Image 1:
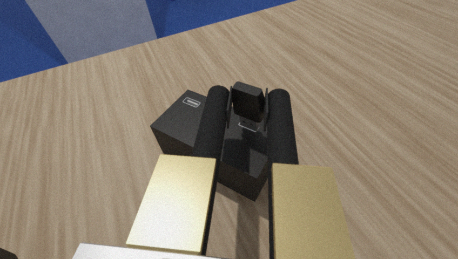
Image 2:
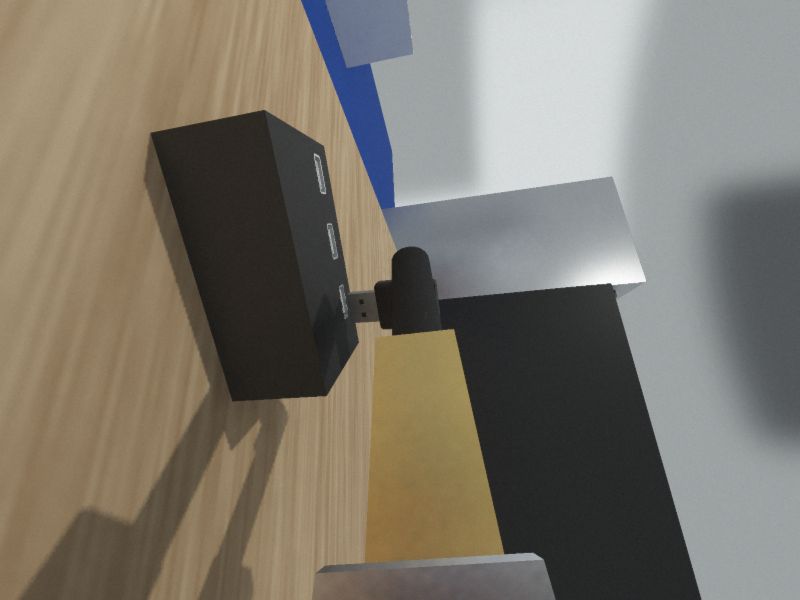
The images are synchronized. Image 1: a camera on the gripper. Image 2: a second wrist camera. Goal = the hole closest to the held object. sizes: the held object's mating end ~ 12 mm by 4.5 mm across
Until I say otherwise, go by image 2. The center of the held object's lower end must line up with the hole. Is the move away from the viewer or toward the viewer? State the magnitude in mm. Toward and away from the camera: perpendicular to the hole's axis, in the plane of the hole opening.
away, 2.2 mm
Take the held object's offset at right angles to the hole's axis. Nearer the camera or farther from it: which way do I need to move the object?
Farther from it.
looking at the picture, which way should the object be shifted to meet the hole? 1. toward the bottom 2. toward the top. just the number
2
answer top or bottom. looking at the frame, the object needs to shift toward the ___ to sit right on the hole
top
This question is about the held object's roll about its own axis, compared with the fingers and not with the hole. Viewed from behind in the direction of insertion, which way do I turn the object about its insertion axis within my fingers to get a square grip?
Anticlockwise
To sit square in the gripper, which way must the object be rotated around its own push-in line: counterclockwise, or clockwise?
It must be rotated counterclockwise, by 24 degrees.
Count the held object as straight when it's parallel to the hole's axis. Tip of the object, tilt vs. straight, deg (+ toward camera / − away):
-6°
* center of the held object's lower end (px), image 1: x=249, y=125
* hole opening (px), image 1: x=248, y=125
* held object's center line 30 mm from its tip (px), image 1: x=247, y=94
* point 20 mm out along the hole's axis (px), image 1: x=249, y=104
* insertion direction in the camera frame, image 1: [0.05, 0.64, 0.77]
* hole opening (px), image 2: x=343, y=301
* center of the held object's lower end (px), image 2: x=351, y=307
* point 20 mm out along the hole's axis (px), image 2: x=391, y=296
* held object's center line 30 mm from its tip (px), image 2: x=424, y=302
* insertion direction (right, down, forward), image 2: [-0.99, 0.10, 0.14]
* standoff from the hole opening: 3.6 mm
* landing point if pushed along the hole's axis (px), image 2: x=342, y=308
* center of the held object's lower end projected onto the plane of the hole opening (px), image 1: x=249, y=129
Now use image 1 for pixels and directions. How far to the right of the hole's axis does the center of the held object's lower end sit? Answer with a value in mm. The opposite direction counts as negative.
0.6
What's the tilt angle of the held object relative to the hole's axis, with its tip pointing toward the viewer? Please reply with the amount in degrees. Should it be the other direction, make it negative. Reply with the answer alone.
-5
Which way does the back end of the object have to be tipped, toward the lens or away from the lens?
Away from the lens
